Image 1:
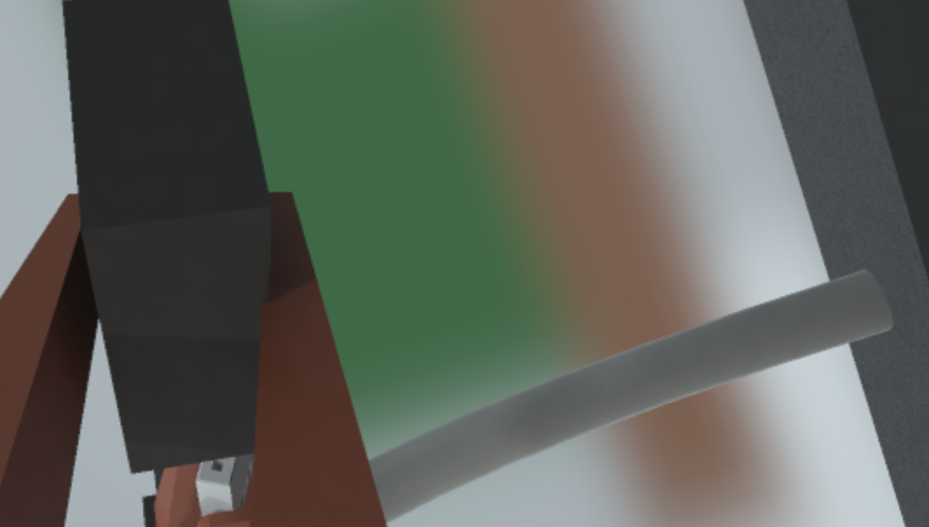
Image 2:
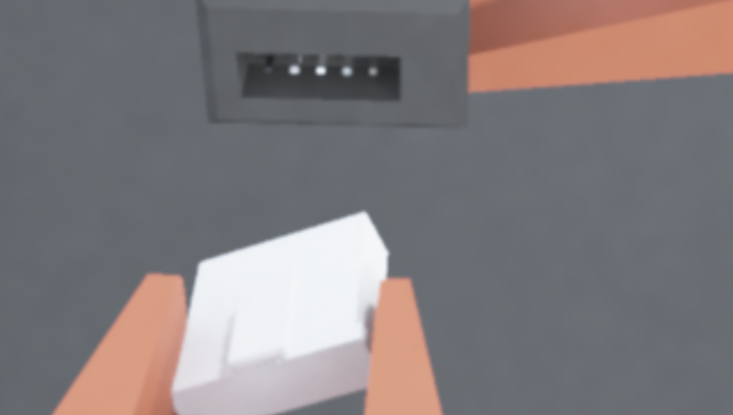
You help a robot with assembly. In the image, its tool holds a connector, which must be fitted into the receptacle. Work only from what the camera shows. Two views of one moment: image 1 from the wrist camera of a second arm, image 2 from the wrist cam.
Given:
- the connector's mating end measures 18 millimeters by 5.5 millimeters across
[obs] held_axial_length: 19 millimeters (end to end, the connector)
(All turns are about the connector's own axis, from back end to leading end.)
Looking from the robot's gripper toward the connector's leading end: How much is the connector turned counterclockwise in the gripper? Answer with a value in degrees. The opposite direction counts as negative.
+22.1
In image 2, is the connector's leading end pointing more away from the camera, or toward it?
Away
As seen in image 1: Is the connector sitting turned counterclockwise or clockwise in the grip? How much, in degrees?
22.1° clockwise
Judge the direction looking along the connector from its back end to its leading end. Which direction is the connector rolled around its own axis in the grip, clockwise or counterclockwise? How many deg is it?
22.1° counterclockwise
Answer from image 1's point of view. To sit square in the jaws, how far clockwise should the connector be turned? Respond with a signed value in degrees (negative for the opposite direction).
-22.1
